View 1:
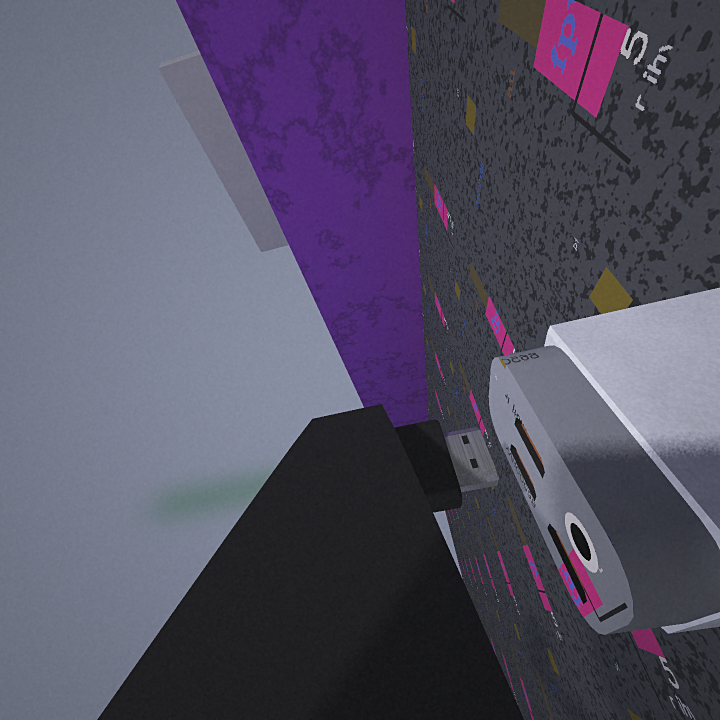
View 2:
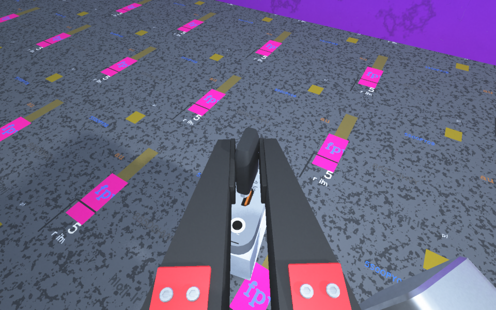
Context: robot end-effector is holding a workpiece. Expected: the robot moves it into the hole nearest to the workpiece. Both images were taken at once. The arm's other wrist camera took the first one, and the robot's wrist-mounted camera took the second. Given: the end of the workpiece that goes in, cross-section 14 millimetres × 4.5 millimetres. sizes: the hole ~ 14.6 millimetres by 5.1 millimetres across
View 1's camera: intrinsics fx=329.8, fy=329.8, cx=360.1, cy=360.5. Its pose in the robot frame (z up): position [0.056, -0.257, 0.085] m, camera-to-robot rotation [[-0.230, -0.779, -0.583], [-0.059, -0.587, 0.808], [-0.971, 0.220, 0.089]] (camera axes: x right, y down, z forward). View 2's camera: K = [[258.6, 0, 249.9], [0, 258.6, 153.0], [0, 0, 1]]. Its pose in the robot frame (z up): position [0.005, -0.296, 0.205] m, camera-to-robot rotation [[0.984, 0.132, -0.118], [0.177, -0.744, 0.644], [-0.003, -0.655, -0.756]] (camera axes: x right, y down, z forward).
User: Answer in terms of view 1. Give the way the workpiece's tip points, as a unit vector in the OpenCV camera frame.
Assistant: [0.97, -0.22, -0.09]

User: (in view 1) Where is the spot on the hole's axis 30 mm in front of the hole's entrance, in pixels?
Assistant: [401, 468]

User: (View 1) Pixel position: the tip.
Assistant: [487, 452]

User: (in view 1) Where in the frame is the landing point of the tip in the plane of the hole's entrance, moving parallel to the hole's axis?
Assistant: [529, 444]

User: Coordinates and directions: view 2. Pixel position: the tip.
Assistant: [247, 188]

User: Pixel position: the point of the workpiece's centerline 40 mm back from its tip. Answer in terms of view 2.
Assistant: [247, 145]

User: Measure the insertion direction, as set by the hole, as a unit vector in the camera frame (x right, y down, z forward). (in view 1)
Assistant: [0.97, -0.22, -0.09]

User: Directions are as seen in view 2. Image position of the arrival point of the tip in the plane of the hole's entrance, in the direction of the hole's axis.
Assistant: [247, 196]

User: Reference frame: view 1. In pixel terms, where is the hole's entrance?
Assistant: [529, 444]

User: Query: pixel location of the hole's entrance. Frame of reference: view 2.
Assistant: [248, 196]

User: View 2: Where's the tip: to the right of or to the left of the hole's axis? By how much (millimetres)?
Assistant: Left, 0.1 mm

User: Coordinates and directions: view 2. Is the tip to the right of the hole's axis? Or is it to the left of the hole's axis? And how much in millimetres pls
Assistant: Left, 0.1 mm
